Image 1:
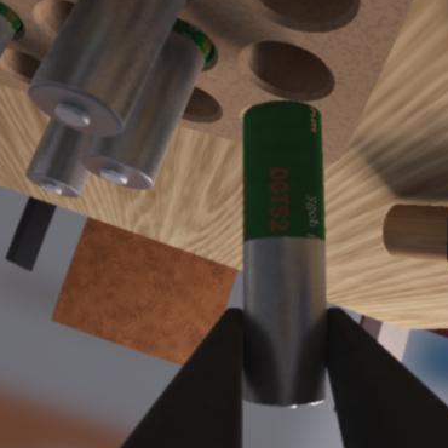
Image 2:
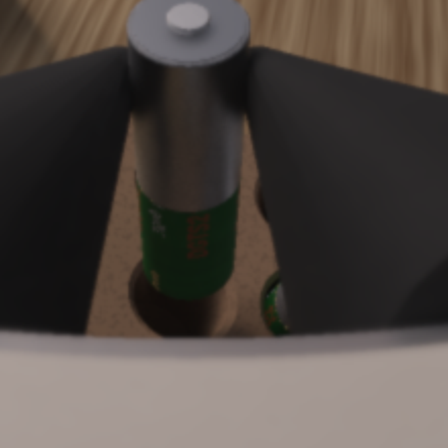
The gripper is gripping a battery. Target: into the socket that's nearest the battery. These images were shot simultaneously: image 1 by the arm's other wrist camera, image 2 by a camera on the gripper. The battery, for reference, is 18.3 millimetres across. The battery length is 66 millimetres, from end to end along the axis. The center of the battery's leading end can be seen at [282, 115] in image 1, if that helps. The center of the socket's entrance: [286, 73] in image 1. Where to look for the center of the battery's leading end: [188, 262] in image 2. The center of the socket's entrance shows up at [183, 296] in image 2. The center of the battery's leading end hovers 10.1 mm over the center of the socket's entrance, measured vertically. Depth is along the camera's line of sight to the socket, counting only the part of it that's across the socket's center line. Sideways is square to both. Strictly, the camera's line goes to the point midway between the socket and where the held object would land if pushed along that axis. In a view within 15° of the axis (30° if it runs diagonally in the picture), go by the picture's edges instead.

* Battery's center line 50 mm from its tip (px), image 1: [284, 331]

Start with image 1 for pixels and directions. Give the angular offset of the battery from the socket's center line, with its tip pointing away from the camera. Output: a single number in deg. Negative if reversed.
-4

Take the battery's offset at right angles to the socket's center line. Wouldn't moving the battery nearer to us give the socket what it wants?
Yes
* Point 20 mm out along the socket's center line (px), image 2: [215, 255]
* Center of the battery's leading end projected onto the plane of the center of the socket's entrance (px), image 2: [173, 282]
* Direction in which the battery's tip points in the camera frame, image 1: [0.00, -1.00, 0.07]
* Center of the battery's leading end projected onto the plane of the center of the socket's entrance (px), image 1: [293, 82]

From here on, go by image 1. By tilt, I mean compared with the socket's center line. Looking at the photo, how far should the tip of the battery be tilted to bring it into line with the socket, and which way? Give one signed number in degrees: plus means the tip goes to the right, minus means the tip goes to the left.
18°
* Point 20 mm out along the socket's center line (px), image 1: [261, 143]
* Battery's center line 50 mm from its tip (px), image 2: [188, 93]
